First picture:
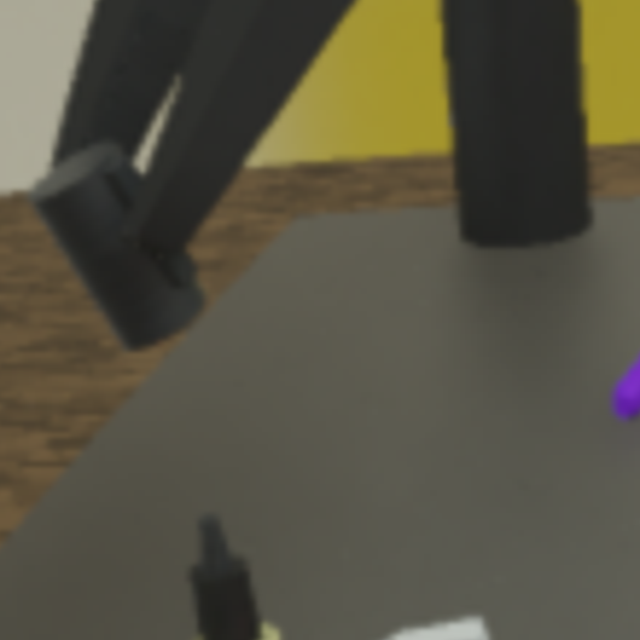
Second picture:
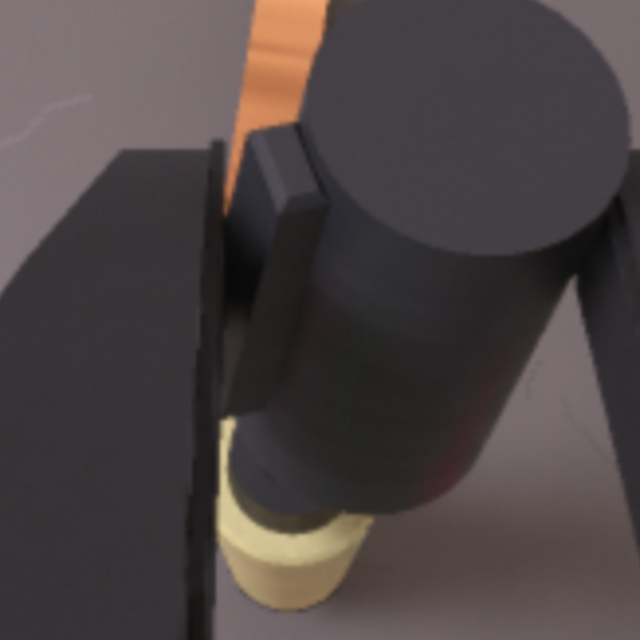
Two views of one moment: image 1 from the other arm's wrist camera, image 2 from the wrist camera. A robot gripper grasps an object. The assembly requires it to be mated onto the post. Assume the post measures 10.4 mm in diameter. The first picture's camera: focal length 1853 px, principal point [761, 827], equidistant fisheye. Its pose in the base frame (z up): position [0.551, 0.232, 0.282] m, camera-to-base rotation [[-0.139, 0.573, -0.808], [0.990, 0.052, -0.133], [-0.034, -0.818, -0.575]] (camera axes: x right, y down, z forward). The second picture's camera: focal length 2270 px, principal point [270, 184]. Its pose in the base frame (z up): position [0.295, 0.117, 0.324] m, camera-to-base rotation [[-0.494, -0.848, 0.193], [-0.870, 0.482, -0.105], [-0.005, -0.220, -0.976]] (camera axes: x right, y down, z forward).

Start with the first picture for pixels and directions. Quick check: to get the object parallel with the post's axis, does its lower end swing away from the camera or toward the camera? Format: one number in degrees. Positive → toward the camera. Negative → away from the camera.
3
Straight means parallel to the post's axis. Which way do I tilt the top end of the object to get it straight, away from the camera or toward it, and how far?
Away from the camera, 3 degrees
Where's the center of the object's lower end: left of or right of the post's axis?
Left
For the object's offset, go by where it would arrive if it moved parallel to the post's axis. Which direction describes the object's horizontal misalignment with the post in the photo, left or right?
Left
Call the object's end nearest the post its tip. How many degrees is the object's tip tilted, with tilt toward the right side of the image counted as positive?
21°
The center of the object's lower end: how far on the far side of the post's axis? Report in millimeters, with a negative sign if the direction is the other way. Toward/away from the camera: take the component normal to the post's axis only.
3.6
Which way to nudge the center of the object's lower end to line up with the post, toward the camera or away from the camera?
Toward
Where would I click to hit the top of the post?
[208, 517]
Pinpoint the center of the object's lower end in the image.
[165, 322]
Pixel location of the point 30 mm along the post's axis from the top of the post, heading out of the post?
[175, 340]
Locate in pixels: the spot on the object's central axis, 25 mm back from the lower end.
[83, 190]
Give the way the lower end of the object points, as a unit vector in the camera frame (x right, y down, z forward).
[0.34, 0.66, 0.67]
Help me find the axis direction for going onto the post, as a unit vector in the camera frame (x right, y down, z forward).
[0.03, 0.82, 0.57]
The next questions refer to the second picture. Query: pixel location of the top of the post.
[293, 437]
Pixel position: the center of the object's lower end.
[359, 393]
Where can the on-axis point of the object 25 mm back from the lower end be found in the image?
[452, 155]
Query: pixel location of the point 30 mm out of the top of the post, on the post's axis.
[296, 378]
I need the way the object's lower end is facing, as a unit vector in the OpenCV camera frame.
[-0.14, 0.52, 0.84]
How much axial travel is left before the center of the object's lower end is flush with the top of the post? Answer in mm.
32.1 mm
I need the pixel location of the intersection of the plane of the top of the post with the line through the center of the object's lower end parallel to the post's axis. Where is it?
[344, 453]
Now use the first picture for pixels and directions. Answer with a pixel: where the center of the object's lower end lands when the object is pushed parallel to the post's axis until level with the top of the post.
[200, 510]
